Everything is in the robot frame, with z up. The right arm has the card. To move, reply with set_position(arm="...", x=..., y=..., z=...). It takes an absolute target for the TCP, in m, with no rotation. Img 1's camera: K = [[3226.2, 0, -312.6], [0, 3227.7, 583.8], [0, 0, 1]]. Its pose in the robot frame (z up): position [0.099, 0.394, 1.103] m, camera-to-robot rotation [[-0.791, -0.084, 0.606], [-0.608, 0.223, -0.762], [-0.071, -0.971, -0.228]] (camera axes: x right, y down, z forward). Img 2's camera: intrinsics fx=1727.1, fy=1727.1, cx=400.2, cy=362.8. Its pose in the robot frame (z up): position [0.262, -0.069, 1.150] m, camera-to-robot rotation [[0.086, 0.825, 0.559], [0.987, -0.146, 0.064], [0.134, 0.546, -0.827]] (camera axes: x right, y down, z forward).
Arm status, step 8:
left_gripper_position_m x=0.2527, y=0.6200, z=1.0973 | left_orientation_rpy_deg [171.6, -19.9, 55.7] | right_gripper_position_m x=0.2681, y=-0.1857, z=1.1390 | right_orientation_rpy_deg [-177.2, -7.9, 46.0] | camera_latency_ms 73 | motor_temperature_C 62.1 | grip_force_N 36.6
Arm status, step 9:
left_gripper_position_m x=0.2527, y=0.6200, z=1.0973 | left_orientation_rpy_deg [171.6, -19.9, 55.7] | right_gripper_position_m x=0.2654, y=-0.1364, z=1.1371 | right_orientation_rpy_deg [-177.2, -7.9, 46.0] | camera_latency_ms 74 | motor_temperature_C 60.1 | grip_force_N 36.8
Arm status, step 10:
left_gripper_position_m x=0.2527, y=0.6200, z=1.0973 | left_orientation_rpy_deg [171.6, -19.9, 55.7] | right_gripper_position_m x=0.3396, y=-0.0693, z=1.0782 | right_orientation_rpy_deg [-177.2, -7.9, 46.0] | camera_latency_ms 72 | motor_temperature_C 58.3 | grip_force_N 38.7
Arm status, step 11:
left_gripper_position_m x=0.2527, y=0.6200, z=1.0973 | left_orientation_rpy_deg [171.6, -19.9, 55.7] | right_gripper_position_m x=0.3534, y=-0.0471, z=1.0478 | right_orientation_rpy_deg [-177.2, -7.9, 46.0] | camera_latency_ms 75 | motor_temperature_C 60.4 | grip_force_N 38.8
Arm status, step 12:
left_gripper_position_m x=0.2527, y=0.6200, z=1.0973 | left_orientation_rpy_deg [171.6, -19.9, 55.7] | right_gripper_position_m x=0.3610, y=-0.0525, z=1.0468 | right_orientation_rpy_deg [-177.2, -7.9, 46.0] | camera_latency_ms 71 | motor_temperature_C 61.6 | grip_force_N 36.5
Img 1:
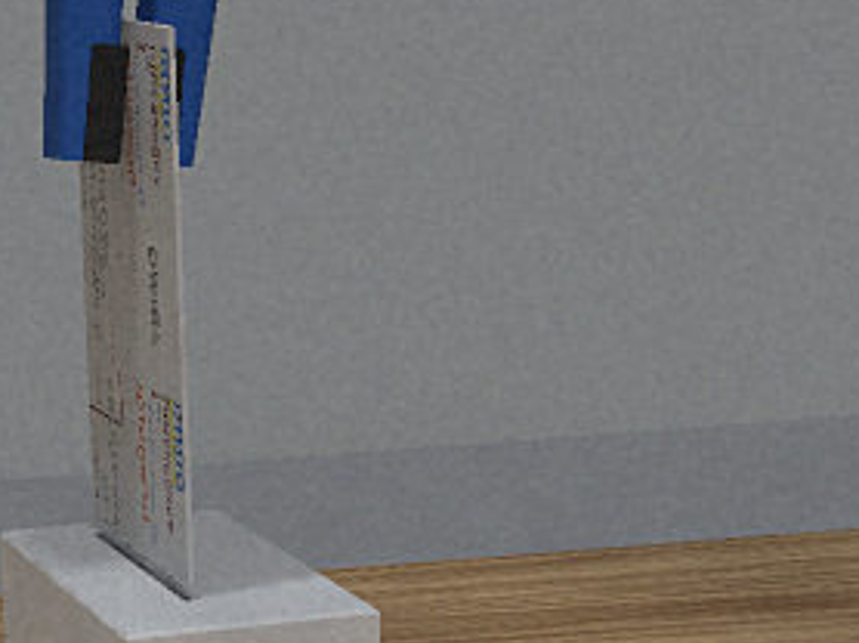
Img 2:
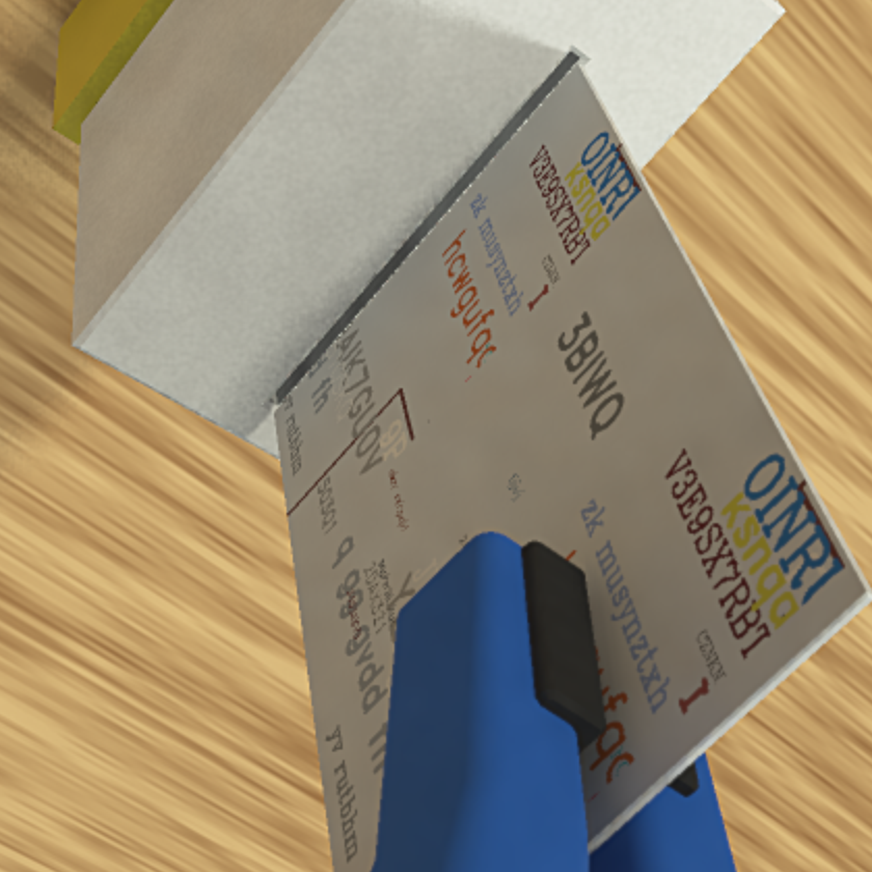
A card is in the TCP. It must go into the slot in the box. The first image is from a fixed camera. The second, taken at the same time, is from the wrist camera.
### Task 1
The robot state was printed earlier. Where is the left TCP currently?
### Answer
x=0.2527, y=0.6200, z=1.0973
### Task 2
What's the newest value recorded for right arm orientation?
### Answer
[-177.2, -7.9, 46.0]
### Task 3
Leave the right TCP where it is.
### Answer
set_position(arm="right", x=0.3610, y=-0.0525, z=1.0468)
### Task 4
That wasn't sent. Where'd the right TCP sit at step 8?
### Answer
x=0.2681, y=-0.1857, z=1.1390
